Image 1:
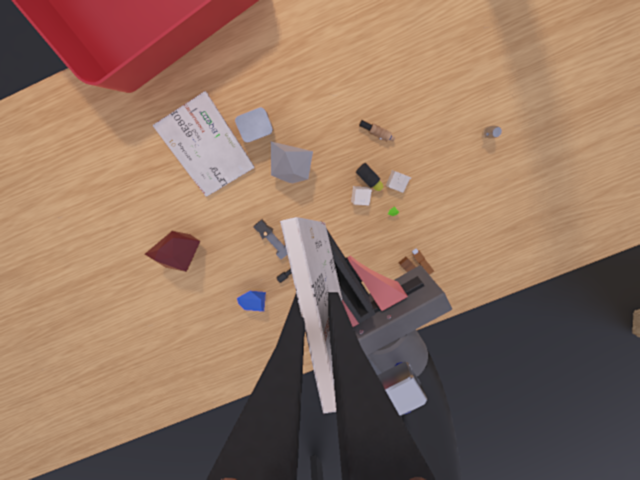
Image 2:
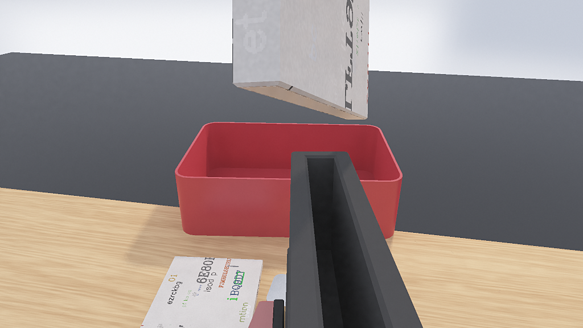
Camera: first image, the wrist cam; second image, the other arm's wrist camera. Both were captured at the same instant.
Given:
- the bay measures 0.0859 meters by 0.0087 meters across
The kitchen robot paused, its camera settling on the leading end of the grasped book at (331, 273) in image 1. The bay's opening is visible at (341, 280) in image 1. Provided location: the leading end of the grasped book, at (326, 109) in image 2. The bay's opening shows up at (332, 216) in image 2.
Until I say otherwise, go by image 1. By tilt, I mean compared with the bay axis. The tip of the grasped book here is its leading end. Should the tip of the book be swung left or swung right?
It should be swung left.

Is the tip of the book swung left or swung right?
It's swung right.

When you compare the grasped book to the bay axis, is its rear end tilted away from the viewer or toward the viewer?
toward

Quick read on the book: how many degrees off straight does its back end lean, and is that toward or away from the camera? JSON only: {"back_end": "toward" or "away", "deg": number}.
{"back_end": "toward", "deg": 15}

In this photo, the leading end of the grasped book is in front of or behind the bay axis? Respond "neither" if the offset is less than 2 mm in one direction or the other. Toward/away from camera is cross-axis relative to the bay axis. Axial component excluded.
in front

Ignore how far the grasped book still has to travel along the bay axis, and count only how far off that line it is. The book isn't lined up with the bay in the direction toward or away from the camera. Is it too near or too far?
Too near

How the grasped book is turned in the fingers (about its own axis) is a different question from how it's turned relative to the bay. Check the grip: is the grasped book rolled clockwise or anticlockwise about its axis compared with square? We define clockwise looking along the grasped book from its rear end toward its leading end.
anticlockwise

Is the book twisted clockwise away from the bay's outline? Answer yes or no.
Yes

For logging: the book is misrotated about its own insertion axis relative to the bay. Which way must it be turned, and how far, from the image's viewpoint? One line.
counterclockwise 19 degrees
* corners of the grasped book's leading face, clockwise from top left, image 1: (316, 224), (324, 223), (346, 322), (338, 323)
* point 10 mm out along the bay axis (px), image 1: (342, 285)
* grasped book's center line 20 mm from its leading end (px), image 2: (327, 27)
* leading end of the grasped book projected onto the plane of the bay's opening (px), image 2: (324, 184)
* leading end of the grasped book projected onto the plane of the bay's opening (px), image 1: (330, 264)
